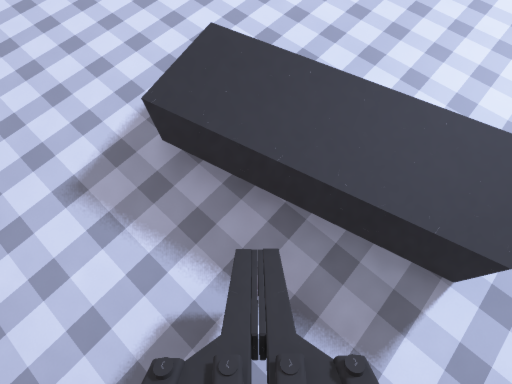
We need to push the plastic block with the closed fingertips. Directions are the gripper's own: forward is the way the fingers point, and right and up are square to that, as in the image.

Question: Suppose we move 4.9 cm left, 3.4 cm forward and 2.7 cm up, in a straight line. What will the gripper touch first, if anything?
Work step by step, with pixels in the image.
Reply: Path of the gripper's tip: [257, 260] to [147, 164]
Height above the table: 2.0 cm to 2.0 cm
Nothing is in the way.
Answer: Nothing
